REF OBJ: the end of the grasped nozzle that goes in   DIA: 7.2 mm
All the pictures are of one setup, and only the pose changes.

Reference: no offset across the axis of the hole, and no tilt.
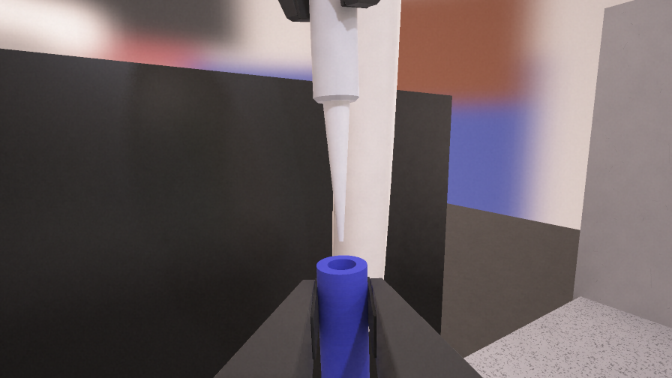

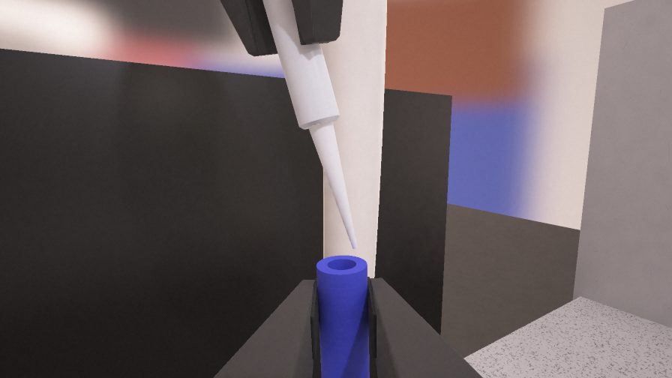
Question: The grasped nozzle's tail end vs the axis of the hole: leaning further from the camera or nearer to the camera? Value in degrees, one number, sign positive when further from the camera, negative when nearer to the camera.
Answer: 0.7

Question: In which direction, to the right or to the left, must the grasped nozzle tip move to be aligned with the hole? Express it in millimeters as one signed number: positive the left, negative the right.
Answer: 4

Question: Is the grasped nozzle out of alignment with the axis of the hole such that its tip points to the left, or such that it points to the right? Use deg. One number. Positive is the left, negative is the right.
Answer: -13.6

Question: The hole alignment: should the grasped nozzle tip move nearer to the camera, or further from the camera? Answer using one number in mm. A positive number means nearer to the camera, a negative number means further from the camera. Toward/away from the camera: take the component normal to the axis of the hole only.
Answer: 6

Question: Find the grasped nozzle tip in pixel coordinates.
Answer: (355, 248)

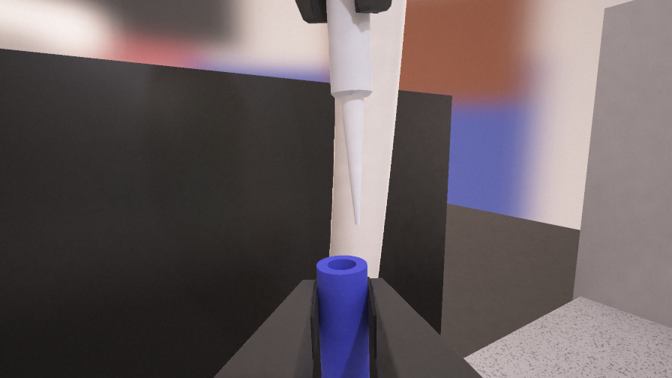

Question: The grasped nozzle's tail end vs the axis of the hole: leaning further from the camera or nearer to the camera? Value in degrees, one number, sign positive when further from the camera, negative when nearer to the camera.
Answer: 0.6

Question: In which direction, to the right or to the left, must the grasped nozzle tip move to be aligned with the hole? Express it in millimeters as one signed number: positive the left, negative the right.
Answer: 5

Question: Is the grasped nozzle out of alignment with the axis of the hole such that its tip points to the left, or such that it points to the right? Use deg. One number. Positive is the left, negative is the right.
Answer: -1.0

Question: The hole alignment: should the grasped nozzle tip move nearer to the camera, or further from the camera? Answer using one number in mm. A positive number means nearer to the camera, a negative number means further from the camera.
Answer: 9

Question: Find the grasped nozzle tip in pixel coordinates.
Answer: (357, 224)

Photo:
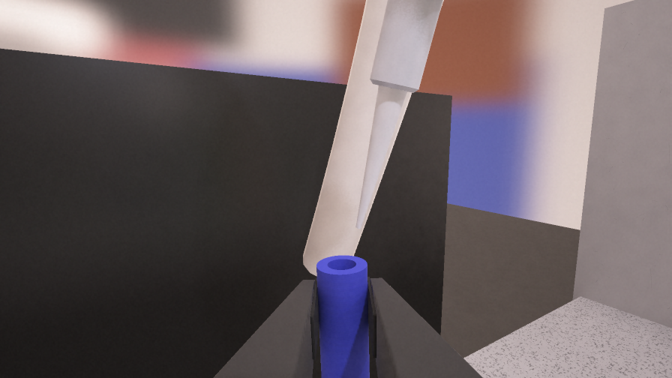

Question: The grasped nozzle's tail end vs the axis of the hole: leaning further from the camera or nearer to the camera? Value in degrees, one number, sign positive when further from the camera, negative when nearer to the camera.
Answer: -9.6

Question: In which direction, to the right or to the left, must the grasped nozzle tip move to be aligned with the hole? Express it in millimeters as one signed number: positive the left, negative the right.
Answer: 5

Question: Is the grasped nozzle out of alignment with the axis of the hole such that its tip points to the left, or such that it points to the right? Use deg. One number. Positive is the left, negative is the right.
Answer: 13.8

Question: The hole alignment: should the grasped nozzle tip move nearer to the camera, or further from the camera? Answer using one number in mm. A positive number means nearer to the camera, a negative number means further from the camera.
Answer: 0

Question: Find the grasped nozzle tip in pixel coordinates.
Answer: (358, 227)

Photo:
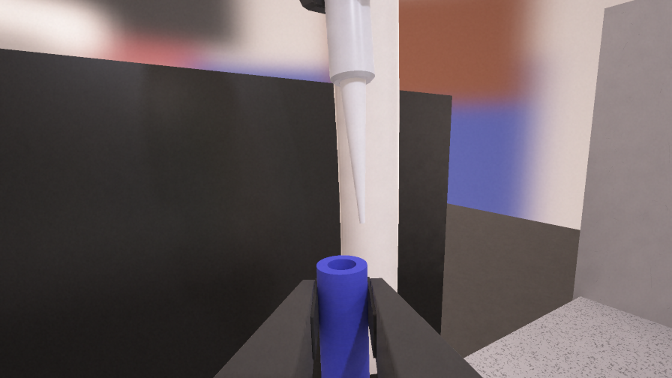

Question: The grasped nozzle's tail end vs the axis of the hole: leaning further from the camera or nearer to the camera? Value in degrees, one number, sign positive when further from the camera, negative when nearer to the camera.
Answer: 7.5

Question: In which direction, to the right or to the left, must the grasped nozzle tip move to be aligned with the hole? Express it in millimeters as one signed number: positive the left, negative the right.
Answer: 6

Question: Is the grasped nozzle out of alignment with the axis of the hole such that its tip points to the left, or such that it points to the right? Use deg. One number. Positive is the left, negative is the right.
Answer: -2.3

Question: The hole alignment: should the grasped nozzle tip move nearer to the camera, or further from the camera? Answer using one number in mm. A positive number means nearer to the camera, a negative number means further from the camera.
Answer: -2

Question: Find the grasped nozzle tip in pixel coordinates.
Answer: (362, 223)
